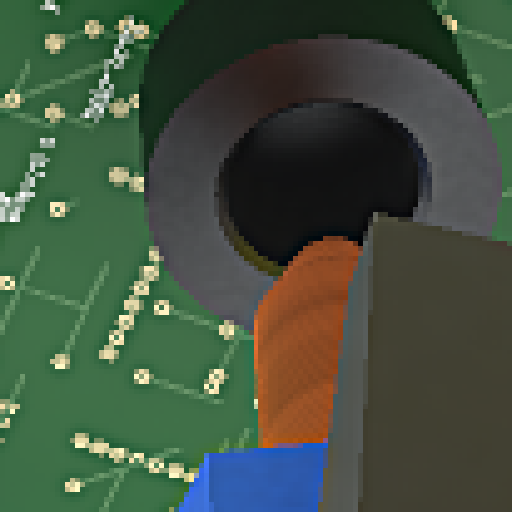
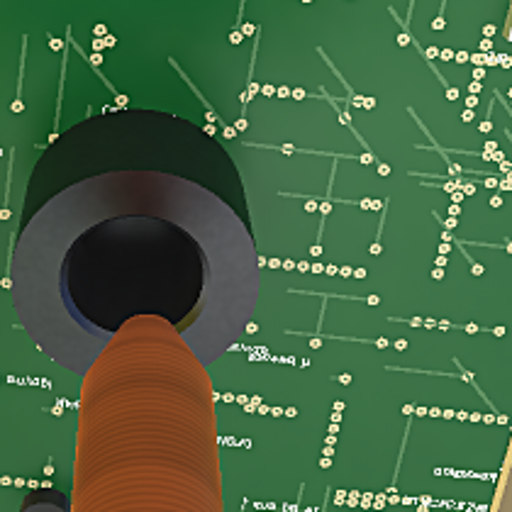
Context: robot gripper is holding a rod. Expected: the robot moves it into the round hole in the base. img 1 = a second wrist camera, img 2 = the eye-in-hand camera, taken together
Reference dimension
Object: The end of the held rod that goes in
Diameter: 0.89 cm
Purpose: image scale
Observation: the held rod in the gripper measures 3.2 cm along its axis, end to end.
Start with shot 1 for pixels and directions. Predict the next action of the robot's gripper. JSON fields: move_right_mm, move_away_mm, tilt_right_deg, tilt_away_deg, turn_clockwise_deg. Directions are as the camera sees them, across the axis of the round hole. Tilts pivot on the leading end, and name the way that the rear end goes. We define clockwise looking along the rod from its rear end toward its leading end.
{"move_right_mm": 0.5, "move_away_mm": -0.7, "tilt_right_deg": 2, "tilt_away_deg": 2, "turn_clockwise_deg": 0}
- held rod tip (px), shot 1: (332, 275)
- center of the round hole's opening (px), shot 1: (323, 194)
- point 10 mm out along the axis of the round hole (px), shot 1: (347, 301)
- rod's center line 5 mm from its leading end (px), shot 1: (341, 331)
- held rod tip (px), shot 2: (146, 339)
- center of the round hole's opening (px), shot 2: (135, 281)
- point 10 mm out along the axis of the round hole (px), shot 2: (135, 371)
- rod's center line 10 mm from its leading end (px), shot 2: (147, 453)
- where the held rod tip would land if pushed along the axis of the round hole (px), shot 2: (145, 282)
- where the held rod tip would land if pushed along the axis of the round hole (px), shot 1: (317, 206)
